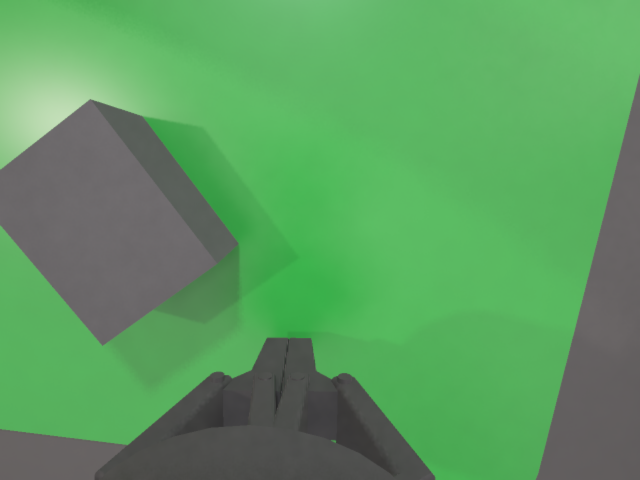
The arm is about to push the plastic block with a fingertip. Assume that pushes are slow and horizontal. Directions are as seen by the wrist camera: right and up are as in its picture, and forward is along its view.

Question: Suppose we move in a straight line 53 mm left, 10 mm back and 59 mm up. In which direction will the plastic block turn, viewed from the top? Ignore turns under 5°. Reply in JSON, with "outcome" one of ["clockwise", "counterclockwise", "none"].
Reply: {"outcome": "counterclockwise"}
